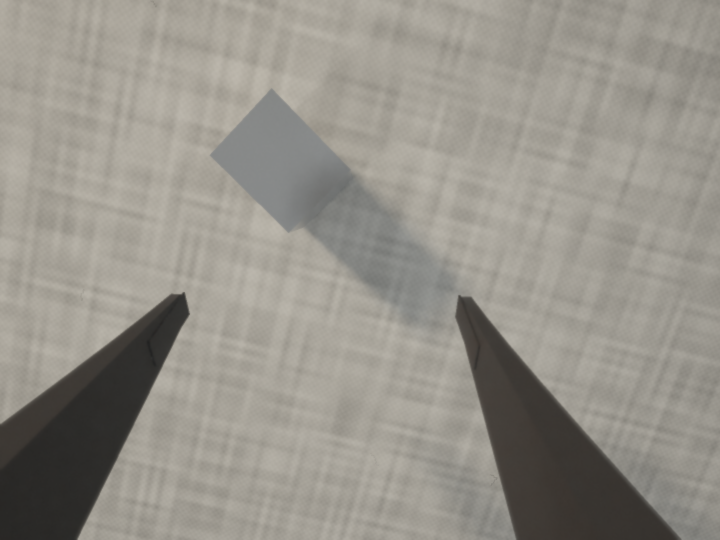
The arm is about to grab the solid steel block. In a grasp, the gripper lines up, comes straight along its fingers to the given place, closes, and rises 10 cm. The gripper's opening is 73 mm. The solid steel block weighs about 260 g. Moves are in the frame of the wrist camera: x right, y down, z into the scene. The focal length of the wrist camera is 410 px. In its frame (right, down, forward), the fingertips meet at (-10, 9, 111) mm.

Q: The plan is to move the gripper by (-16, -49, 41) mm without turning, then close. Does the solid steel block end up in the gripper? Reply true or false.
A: true

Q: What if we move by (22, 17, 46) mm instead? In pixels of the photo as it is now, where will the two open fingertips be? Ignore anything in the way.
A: (295, 337) and (485, 339)

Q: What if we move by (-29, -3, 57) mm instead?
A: (176, 284) and (354, 286)

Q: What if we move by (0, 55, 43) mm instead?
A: (236, 440) and (429, 441)

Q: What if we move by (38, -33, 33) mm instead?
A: (336, 201) and (544, 203)

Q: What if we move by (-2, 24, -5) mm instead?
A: (173, 396) and (455, 398)

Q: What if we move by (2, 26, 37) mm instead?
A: (236, 365) and (438, 367)

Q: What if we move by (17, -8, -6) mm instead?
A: (244, 274) and (528, 277)
